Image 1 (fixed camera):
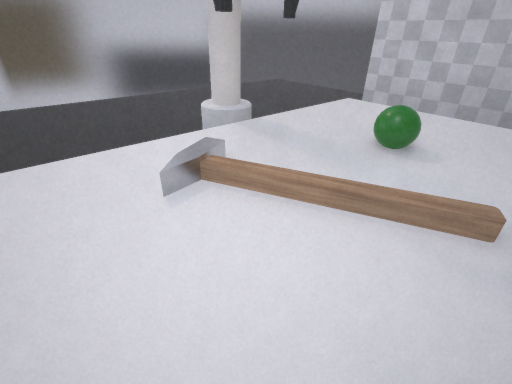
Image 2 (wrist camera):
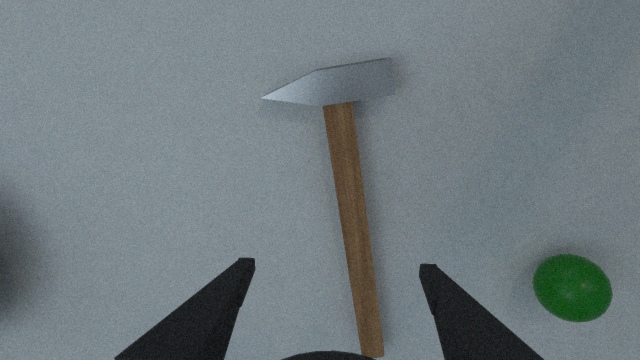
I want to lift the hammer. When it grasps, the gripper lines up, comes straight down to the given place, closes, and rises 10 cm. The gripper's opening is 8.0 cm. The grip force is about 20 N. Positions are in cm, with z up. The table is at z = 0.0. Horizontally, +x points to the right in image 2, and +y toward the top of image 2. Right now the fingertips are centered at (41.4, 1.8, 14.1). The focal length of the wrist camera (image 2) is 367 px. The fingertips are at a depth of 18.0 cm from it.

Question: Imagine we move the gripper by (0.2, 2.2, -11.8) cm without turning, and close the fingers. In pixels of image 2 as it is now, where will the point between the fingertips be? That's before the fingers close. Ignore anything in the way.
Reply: (341, 154)

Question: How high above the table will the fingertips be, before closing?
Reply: 2.3 cm

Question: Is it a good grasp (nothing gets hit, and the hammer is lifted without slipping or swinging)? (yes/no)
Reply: no

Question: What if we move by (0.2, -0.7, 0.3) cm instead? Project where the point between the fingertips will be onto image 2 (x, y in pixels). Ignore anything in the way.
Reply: (340, 283)

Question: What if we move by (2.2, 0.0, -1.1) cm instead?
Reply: (378, 255)
